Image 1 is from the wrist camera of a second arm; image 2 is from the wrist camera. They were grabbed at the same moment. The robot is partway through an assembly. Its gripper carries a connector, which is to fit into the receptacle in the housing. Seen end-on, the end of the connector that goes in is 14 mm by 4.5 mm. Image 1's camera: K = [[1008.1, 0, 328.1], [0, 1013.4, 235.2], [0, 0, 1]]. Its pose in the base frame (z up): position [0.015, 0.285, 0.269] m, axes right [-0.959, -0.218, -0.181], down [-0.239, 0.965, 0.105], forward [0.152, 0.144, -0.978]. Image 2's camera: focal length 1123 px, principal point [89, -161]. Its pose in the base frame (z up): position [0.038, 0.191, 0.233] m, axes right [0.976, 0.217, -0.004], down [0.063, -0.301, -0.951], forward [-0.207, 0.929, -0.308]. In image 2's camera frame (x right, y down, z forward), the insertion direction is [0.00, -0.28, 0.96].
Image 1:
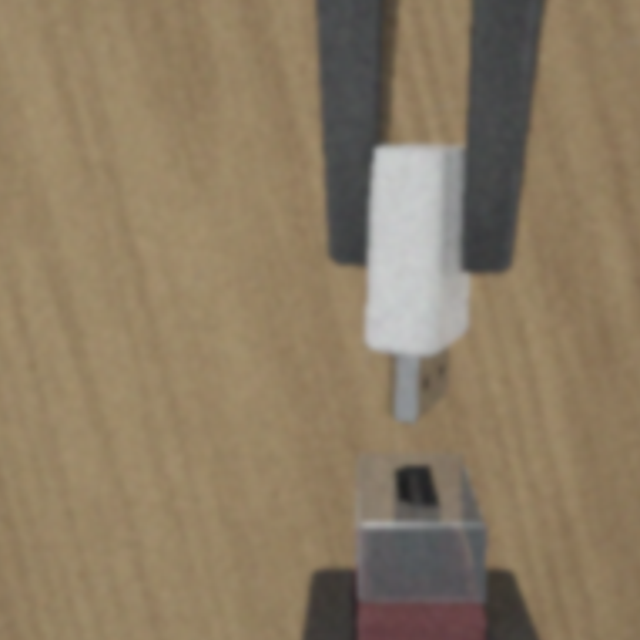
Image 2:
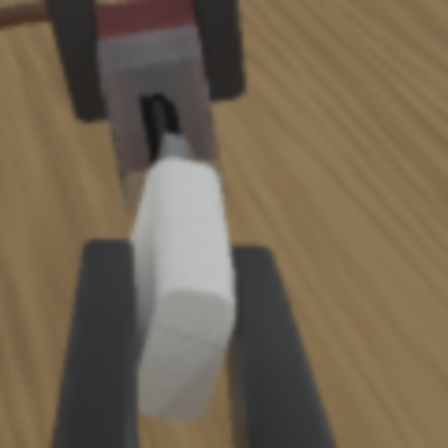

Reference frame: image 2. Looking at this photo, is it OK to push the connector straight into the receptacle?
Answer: No. Roll the connector 22 degrees anticlockwise, as seen from its tail end. Then guide it straight in.
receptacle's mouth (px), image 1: [415, 484]
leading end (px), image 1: [416, 407]
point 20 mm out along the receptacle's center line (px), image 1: [416, 334]
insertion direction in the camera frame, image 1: [0.00, 0.99, 0.14]
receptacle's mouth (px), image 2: [163, 137]
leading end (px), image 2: [169, 178]
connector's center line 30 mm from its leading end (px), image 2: [181, 334]
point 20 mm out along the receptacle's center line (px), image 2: [173, 220]
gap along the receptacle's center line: 10 mm
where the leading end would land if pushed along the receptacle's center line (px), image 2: [164, 138]
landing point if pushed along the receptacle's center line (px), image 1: [415, 484]
